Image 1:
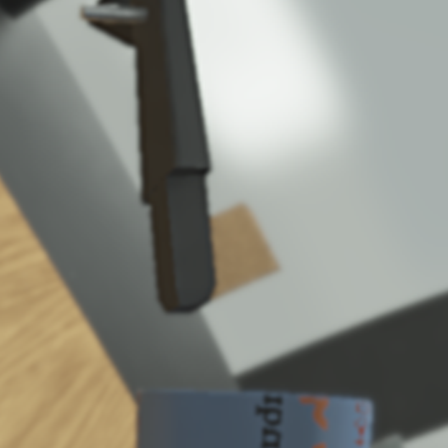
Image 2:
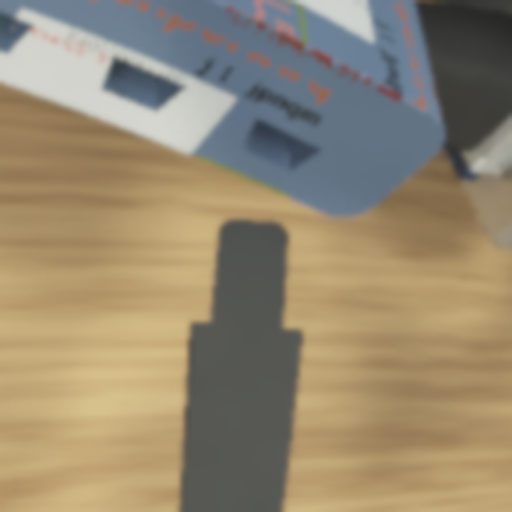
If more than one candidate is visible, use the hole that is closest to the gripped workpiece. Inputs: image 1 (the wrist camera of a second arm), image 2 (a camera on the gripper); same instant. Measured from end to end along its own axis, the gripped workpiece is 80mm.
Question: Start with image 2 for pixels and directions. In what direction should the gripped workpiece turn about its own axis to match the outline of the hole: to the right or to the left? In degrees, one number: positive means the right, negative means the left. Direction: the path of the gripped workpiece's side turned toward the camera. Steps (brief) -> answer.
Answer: Across its tip, its midline runs from [229, 225] to [279, 229]
Matched to the hole, that would run from [233, 218] to [275, 236]
So it's rolled about 32° to the left
So: 32
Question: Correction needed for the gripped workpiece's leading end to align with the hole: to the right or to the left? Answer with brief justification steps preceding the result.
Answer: Tip at [254, 227], hole at [277, 147]
Gap along the axis ≈ 10.2 mm
Pushed straight in, it lands at [252, 169]
Its miss has a component of 26.1 px to the left
Scale that way ≈ 8.01 px/mm
Offset = 26.1 / 8.01 = 3.3 mm
So: Right
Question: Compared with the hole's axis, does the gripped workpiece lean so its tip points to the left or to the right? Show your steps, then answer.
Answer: Tip at [254, 227]
30 mm back along its center line: [236, 451]
If it were straight, that would be at [258, 439]
The difference has a component of 22.7 px to the left
At about 9.36 px/mm, that's 22.7 / 9.36 = 2.4 mm
Its rear end leans asin(2.4 / 30) = 5° that way, so its tip points to the right
So: Right
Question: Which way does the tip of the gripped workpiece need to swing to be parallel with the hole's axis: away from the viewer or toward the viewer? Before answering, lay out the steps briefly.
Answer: Tip at [254, 227]
30 mm back along its center line: [236, 451]
If it were straight, that would be at [258, 439]
The difference has a component of 14.1 px away from the viewer
At about 4.61 px/mm, that's 14.1 / 4.61 = 3.1 mm
Its rear end leans asin(3.1 / 30) = 6° that way, so its tip points toward the viewer
So: Away
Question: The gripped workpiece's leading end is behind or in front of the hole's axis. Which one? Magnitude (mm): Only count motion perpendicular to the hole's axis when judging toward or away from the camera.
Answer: Behind, 3.9 mm
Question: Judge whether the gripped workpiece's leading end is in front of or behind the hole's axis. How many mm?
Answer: Behind, 3.9 mm
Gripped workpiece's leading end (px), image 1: [186, 309]
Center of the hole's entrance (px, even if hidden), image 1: [227, 397]
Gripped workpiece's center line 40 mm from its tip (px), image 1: [159, 20]
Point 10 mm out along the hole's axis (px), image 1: [230, 311]
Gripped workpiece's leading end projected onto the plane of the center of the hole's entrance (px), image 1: [182, 396]
